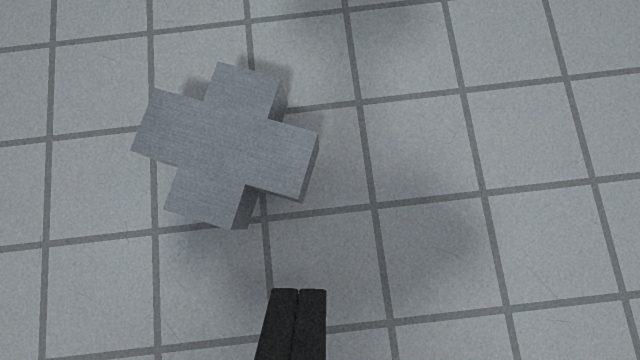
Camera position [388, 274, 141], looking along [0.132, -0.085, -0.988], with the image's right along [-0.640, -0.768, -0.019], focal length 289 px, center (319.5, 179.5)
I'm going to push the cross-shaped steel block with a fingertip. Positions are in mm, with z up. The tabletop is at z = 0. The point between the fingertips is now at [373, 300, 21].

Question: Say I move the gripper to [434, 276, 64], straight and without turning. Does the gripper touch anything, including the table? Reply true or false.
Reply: false

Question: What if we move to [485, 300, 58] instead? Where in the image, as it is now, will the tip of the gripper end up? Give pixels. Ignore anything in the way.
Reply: [68, 42]
